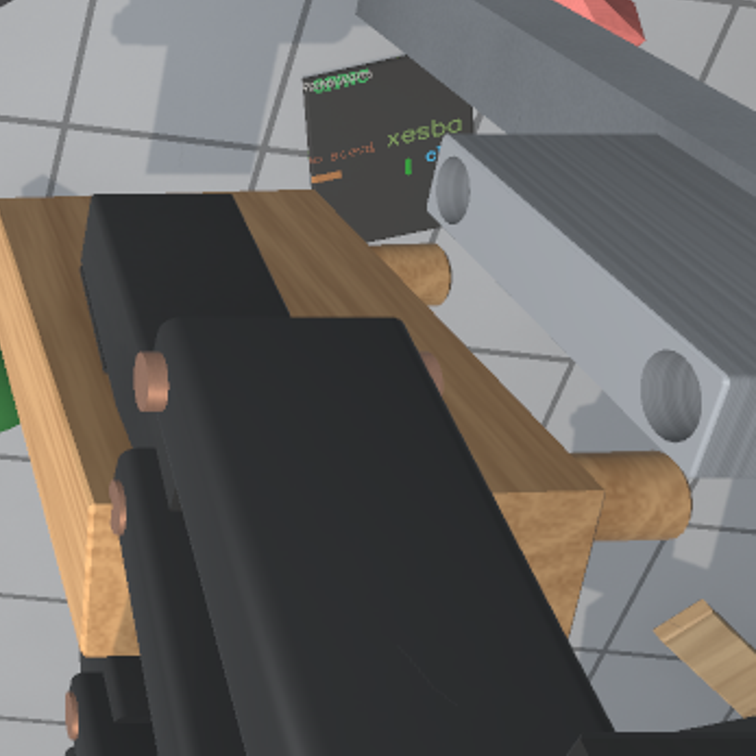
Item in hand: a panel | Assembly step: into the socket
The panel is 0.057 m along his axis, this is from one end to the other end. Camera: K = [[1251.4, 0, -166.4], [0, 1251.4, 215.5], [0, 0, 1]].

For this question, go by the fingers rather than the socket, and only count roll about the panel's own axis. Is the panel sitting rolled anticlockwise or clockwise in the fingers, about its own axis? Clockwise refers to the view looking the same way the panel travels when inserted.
anticlockwise

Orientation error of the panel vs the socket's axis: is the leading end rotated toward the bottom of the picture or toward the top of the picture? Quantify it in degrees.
up, 1°

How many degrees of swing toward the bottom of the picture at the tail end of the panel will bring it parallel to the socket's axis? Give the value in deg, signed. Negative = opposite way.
-1

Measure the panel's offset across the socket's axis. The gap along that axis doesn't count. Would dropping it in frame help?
No

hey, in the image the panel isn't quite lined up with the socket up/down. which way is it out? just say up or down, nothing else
down

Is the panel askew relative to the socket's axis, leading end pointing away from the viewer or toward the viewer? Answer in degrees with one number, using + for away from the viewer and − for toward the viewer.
-1

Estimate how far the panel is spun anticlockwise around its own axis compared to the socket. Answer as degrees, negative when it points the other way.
3

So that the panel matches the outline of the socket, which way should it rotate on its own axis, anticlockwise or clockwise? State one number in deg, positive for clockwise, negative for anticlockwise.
3

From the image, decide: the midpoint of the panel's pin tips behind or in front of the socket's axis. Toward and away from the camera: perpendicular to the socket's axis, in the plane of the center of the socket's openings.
in front

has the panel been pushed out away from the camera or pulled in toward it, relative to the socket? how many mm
pulled in toward the camera, 4.2 mm

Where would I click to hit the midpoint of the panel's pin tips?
[535, 367]

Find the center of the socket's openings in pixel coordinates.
[545, 278]

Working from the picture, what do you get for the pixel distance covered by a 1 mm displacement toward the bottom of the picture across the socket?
8.6

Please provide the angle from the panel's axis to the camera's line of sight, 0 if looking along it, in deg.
61°

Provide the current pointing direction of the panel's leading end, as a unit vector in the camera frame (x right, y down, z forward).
[1.00, -0.03, -0.01]

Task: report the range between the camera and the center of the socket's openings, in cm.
16.7 cm

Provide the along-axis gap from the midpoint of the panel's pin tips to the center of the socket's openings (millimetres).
4.1 mm

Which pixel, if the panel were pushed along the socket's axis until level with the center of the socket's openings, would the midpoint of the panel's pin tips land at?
[571, 367]

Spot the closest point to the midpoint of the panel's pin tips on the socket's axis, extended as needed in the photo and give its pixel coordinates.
[510, 278]
